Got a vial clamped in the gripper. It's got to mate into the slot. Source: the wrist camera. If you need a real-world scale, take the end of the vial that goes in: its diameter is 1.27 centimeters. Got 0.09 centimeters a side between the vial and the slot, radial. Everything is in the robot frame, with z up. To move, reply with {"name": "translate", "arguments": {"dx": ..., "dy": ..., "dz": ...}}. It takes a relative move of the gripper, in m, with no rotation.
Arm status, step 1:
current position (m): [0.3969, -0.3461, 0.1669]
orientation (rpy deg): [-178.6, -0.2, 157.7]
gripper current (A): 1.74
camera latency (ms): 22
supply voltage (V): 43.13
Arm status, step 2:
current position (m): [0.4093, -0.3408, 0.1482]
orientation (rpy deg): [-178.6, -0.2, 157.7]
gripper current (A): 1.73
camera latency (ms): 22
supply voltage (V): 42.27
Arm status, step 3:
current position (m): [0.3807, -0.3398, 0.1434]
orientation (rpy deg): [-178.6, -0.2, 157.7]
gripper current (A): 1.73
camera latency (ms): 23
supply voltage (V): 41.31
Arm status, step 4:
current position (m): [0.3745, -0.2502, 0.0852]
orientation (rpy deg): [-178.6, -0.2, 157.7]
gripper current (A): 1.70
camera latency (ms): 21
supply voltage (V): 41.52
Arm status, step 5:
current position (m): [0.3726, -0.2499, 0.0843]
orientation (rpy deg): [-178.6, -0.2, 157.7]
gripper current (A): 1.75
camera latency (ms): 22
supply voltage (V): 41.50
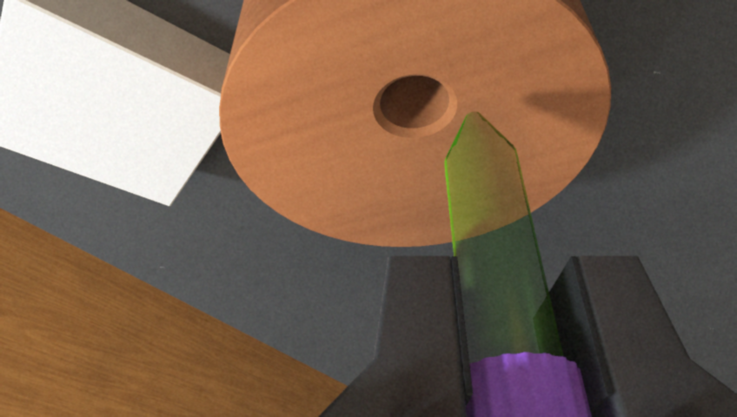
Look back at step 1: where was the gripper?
[0.3969, -0.3461, 0.1669]
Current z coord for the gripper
0.0843
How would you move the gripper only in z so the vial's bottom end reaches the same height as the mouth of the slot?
{"name": "translate", "arguments": {"dx": 0.0000, "dy": 0.0000, "dz": -0.0083}}
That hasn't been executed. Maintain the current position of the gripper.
{"name": "translate", "arguments": {"dx": 0.0000, "dy": 0.0000, "dz": 0.0000}}
